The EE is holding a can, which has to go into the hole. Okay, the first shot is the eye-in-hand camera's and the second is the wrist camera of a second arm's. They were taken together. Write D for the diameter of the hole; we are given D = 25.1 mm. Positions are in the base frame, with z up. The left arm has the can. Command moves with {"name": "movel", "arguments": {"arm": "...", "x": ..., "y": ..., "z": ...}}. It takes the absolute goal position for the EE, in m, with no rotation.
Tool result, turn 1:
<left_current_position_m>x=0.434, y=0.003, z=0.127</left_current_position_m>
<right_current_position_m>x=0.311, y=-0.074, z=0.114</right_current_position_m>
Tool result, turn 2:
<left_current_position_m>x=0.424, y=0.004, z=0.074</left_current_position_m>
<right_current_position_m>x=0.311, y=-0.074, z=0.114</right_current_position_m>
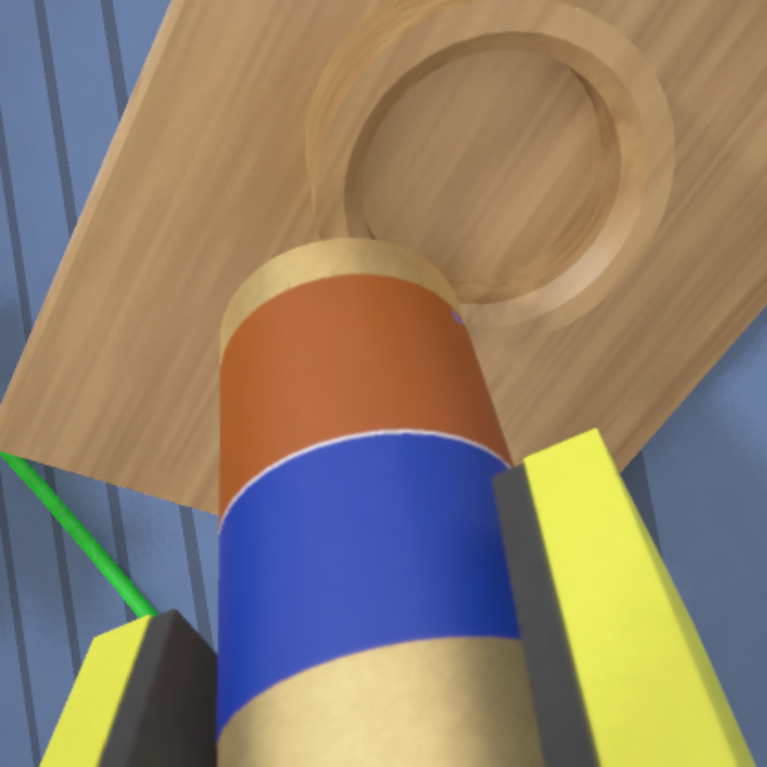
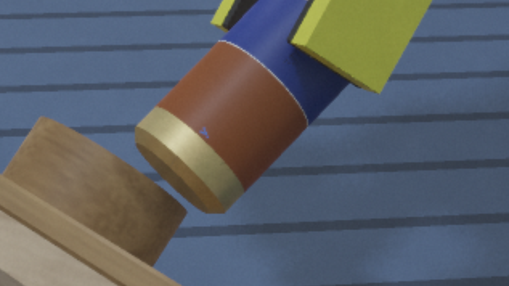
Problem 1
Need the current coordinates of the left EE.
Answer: x=0.424, y=0.004, z=0.074

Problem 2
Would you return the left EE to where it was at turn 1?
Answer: {"name": "movel", "arguments": {"arm": "left", "x": 0.434, "y": 0.003, "z": 0.127}}
